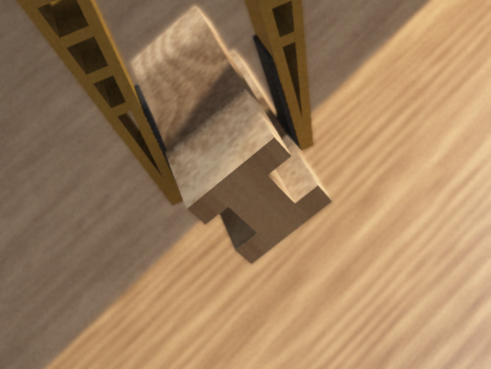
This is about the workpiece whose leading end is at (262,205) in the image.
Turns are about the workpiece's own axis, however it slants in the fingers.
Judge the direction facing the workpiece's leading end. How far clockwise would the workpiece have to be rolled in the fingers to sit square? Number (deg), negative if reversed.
20
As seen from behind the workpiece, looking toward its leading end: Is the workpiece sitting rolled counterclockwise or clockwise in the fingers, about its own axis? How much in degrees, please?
20° clockwise
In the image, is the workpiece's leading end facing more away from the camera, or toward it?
toward
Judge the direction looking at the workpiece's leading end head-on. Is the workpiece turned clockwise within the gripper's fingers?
no
